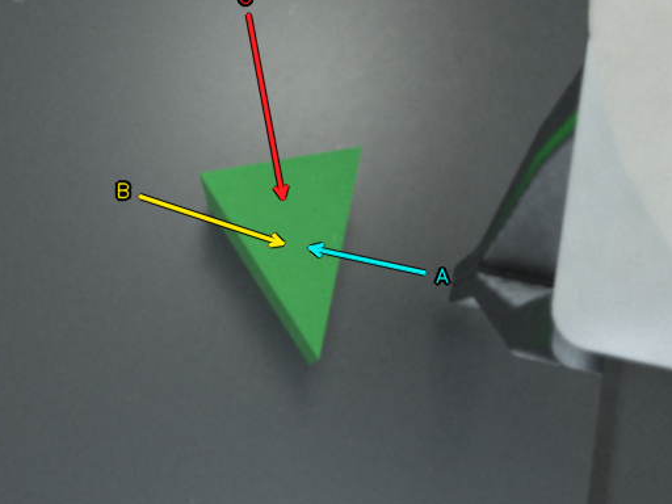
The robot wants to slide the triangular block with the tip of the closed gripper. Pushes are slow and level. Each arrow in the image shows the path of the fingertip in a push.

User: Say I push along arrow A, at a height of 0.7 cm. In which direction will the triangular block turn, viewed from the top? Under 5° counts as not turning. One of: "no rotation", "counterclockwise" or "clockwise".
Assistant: no rotation
